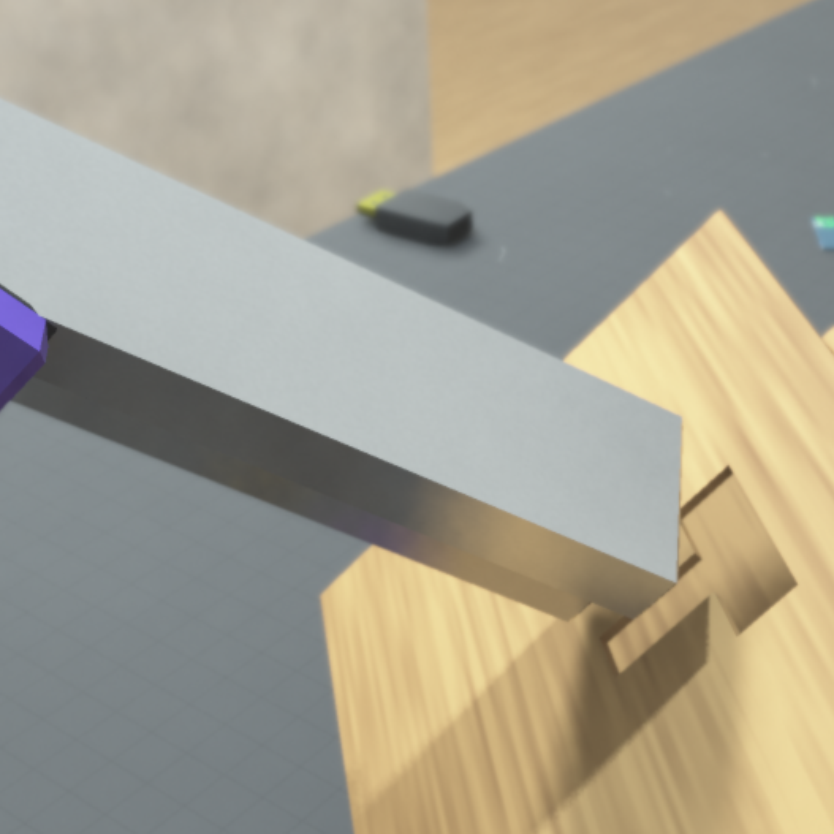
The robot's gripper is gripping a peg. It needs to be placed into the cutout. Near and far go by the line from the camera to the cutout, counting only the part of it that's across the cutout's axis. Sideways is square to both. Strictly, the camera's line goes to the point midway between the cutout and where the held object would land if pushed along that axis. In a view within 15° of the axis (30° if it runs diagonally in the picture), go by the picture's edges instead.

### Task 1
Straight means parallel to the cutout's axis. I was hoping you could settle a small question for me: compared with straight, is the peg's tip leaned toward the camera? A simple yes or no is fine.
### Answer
Yes
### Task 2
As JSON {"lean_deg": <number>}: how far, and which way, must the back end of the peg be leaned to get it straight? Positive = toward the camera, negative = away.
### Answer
{"lean_deg": 11}
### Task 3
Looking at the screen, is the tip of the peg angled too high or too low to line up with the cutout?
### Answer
Too high
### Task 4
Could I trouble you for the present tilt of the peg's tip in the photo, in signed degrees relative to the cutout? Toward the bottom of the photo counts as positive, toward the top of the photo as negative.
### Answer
-14°
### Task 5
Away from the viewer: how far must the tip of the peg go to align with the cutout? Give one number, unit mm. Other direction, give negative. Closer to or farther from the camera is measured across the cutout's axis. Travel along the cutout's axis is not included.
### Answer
-6.6
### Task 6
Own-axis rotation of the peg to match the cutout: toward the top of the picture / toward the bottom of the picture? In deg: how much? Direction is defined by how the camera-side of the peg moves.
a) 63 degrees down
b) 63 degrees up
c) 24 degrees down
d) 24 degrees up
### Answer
d
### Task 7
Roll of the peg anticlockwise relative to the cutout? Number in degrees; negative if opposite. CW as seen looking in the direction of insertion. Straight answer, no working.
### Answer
-24
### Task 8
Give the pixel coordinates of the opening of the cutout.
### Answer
x=682, y=590
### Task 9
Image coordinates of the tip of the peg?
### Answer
x=626, y=551
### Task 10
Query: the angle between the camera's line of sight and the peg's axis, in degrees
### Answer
67
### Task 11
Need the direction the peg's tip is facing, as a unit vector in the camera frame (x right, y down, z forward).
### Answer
[0.86, 0.36, 0.35]
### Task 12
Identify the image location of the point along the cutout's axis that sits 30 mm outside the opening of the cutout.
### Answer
x=533, y=474
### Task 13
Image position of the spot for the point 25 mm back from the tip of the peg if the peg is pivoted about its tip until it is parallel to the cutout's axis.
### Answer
x=501, y=454
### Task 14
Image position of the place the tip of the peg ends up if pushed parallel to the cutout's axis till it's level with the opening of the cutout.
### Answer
x=658, y=575
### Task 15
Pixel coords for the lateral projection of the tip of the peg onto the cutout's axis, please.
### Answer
x=651, y=565
